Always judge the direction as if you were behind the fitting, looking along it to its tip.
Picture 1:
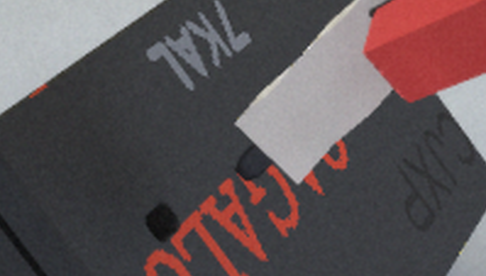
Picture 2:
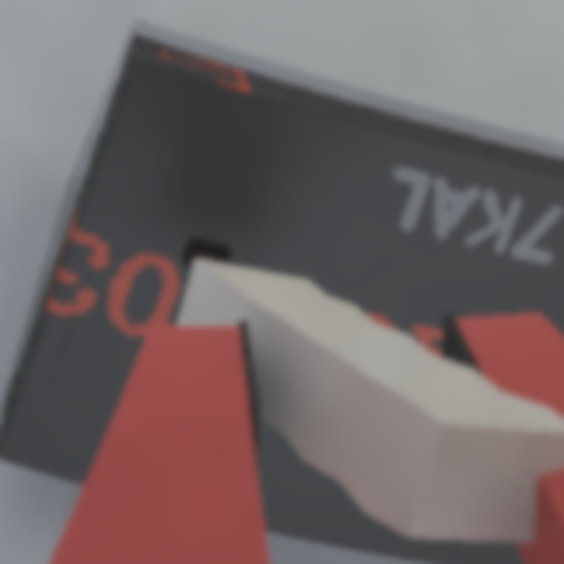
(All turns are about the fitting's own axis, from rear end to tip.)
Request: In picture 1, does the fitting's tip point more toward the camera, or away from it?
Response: Away
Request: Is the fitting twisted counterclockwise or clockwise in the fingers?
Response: Clockwise
